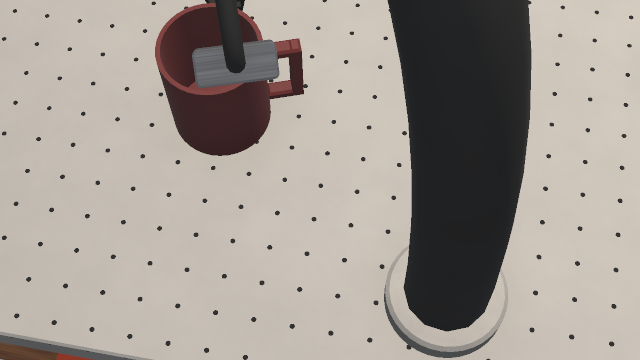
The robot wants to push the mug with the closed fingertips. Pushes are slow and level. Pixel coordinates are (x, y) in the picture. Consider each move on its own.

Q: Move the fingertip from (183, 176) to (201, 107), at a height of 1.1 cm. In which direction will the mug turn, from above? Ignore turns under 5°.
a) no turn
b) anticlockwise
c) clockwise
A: c

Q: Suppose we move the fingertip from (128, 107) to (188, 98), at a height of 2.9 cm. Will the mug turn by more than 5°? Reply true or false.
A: false

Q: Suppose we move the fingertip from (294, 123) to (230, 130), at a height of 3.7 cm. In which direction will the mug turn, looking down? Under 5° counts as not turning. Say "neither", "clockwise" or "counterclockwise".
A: clockwise

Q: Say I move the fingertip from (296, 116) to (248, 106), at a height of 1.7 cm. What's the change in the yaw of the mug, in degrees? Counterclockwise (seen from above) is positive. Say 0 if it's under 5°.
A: 0

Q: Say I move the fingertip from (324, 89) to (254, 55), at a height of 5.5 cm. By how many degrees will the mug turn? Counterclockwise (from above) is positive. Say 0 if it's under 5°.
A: 29

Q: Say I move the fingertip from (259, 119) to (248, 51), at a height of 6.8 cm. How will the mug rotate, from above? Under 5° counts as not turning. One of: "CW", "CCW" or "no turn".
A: CCW

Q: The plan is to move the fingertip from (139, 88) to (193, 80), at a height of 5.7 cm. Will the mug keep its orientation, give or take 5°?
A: Yes
